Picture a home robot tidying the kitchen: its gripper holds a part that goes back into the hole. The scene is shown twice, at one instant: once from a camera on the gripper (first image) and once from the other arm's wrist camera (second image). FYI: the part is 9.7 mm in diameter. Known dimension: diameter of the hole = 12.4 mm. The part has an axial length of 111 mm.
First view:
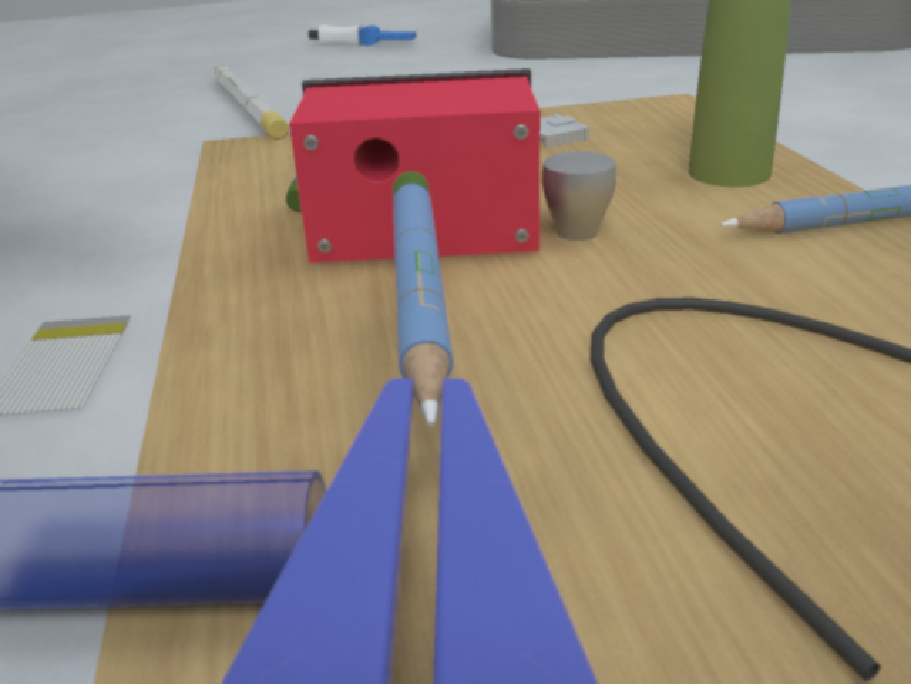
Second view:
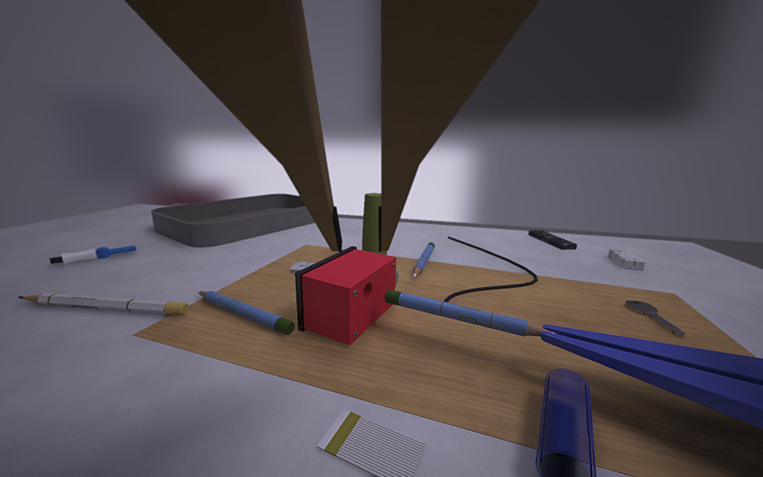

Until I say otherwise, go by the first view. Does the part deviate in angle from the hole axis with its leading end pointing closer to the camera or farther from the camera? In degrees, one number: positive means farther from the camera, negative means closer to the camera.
0.6
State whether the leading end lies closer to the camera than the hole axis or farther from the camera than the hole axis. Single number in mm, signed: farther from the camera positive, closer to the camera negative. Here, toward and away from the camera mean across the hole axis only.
3
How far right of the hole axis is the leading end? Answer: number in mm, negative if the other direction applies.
10
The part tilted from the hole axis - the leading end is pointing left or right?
left
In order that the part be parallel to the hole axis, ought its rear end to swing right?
no
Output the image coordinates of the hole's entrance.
x=376, y=160
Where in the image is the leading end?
x=410, y=187
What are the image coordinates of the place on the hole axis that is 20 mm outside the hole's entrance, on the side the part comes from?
x=372, y=184
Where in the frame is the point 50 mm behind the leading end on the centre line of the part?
x=417, y=264
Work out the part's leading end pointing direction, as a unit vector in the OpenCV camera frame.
[-0.08, -0.48, 0.87]
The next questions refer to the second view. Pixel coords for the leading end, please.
x=386, y=295
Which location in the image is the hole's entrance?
x=367, y=291
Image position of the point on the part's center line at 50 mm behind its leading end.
x=456, y=312
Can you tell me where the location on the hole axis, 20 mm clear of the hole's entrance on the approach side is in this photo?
x=393, y=298
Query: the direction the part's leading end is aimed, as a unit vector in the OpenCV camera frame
[-0.90, -0.14, 0.40]
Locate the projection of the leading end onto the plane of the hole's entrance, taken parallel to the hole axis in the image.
x=374, y=292
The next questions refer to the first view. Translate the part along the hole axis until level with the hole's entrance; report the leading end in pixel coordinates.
x=411, y=175
